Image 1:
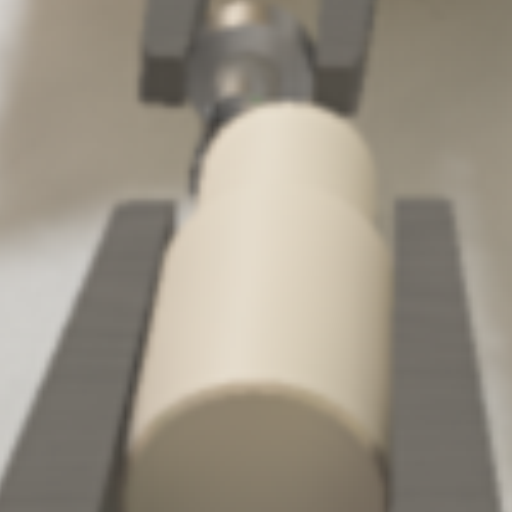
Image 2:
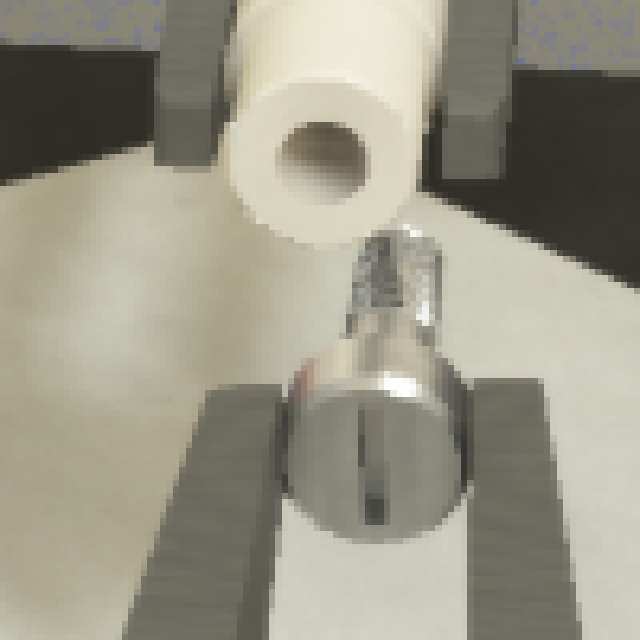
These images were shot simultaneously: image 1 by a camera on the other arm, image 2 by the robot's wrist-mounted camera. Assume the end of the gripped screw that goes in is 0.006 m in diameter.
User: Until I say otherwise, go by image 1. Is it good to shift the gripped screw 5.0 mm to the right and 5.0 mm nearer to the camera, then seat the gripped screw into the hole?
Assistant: Not yet. Swing the gripped screw's rear end 2.1 deg to the left, pivoting on its tip. Then make that move, and slide it straight in.
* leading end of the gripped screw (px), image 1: [223, 188]
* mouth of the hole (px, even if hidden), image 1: [289, 178]
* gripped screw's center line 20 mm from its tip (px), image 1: [250, 71]
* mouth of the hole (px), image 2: [322, 163]
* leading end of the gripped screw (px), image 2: [400, 263]
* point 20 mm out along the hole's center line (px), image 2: [301, 314]
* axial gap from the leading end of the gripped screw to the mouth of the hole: 5.7 mm
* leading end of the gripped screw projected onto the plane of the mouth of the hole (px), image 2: [403, 222]
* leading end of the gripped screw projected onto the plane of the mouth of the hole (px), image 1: [217, 228]
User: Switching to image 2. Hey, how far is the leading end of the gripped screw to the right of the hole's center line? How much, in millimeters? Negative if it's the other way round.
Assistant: 5.9
